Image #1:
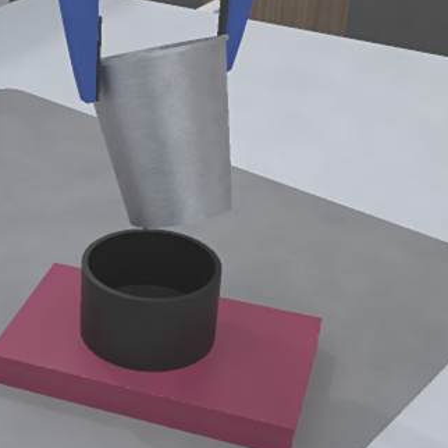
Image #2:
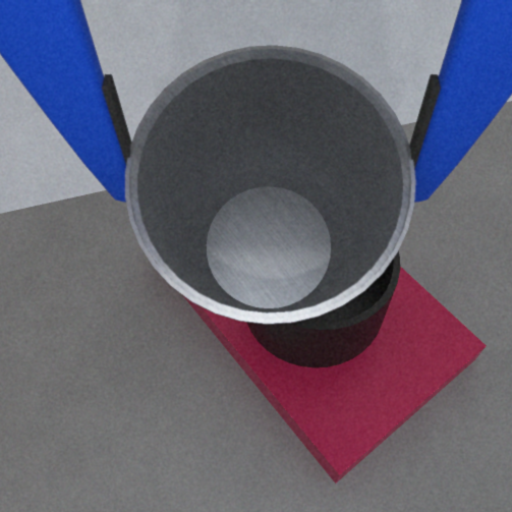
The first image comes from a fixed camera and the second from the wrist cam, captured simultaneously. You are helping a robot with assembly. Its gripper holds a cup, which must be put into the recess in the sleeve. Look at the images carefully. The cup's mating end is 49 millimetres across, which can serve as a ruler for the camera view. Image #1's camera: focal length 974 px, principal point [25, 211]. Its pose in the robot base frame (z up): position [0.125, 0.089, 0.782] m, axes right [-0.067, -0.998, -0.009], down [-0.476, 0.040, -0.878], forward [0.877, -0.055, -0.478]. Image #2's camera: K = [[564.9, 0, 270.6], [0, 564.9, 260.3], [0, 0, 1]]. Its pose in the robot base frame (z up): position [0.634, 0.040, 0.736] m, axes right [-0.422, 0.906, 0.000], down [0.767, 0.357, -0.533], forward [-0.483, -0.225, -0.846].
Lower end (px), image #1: [180, 214]
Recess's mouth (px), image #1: [151, 262]
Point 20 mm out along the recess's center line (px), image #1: [153, 226]
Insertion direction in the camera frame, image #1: [0.01, 0.88, 0.48]
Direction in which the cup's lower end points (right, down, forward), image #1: [0.19, 0.97, 0.17]
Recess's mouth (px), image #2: [319, 256]
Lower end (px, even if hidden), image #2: [268, 246]
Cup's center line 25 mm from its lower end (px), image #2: [269, 231]
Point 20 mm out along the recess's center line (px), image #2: [323, 228]
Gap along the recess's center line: 17.3 mm
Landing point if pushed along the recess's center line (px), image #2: [268, 270]
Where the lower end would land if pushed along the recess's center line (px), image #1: [178, 245]
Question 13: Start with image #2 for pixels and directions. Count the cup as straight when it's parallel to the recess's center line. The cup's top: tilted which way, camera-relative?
Toward the camera.
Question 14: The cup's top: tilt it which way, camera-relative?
Away from the camera.
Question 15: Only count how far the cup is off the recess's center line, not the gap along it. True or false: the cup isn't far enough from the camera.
True
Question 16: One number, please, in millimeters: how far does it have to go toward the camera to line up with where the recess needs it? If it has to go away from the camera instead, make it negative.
-8.3 mm
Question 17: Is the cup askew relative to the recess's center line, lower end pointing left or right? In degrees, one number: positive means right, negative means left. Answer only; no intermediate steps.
-2
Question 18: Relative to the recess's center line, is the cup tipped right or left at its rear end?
Right
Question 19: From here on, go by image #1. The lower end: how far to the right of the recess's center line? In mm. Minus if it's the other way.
+12.3
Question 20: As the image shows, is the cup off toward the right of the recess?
Yes
